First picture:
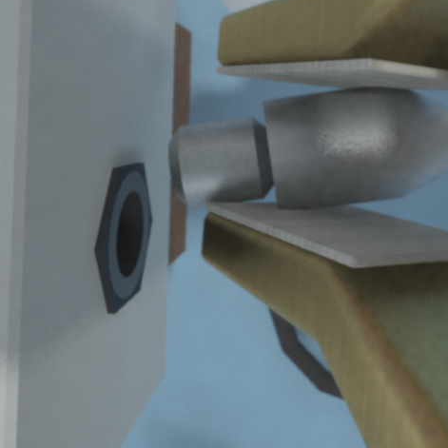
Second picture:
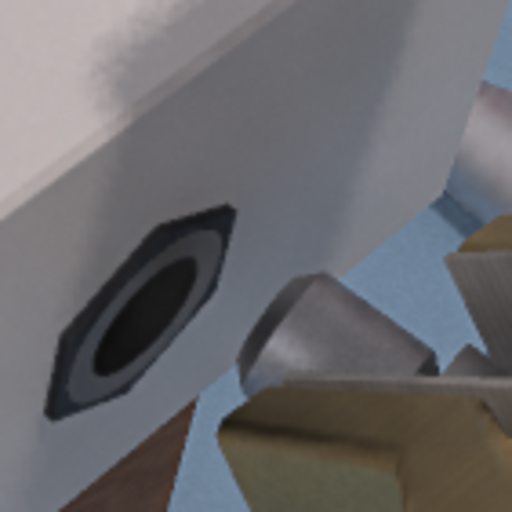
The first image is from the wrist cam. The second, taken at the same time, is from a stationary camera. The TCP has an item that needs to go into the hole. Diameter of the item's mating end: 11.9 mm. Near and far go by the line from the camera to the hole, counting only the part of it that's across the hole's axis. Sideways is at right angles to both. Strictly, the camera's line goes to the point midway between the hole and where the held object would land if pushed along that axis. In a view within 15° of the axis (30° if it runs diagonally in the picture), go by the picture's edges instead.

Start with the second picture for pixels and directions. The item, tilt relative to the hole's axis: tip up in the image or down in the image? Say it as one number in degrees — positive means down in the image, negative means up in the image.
5

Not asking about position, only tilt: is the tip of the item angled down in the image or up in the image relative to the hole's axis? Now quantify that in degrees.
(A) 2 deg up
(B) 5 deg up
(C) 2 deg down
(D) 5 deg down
D

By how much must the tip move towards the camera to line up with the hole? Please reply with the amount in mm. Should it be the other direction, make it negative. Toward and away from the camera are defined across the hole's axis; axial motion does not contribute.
7.4

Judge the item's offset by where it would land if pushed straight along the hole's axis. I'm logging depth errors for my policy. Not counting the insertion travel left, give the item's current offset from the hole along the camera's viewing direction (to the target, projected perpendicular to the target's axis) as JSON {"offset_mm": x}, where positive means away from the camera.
{"offset_mm": 7.4}

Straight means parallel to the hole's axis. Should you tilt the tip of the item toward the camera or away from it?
away

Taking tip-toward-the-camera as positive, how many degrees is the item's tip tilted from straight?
9 degrees
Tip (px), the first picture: [174, 168]
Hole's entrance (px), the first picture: [130, 233]
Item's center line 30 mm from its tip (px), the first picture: [384, 141]
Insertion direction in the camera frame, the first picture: [-0.98, -0.02, 0.21]
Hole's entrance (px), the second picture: [145, 316]
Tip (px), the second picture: [266, 319]
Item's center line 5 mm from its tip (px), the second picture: [317, 357]
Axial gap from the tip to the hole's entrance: 5.4 mm
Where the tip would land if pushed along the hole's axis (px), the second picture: [217, 276]
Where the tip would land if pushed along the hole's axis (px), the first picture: [139, 166]
